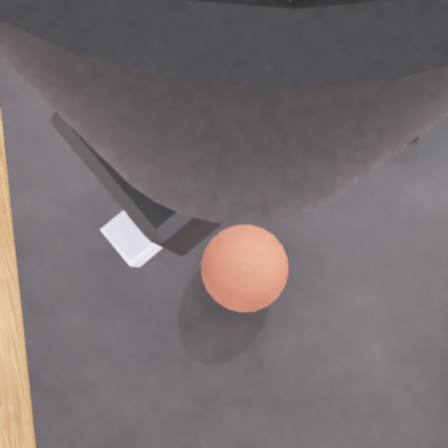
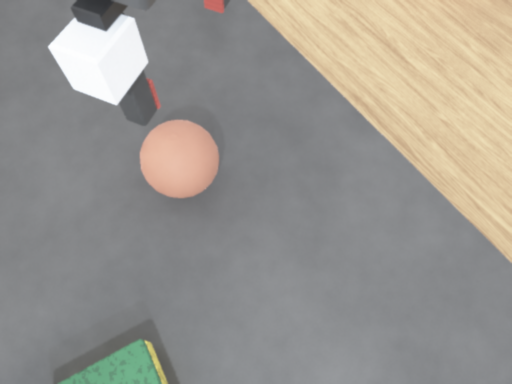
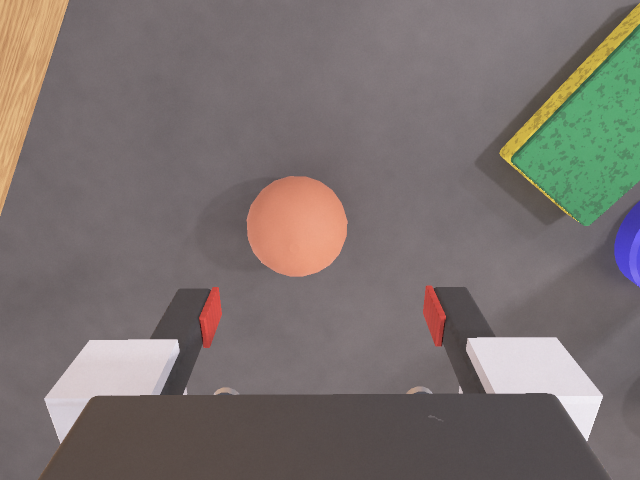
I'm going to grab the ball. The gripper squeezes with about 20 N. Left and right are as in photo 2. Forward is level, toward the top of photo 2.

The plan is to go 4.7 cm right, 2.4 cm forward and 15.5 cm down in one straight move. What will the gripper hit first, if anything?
Nothing
